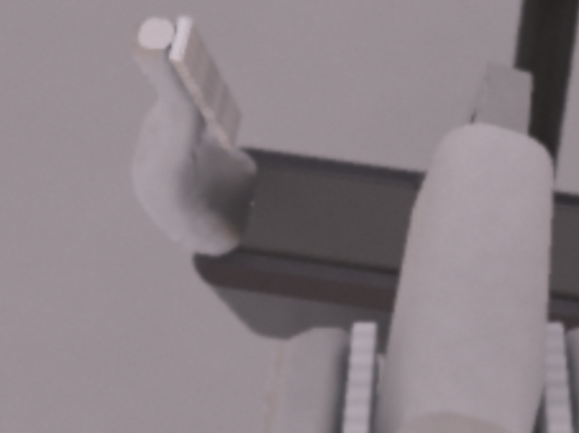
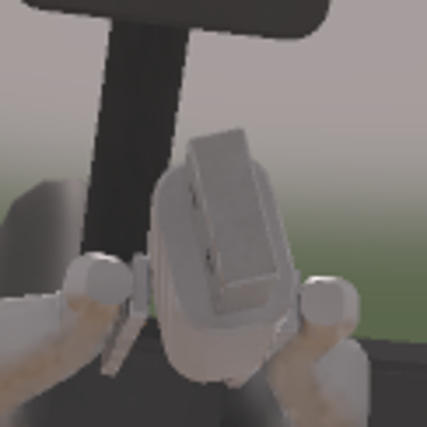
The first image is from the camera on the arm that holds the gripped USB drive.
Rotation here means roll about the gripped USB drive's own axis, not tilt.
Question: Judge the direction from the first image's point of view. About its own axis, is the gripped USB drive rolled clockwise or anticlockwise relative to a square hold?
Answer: Clockwise
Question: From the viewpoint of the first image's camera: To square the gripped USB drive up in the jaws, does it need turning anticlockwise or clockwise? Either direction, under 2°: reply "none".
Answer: Anticlockwise
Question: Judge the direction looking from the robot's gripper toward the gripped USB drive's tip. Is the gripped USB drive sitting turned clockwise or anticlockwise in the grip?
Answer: Clockwise
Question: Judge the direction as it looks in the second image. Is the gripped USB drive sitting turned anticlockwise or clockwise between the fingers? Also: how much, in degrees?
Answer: 17° anticlockwise
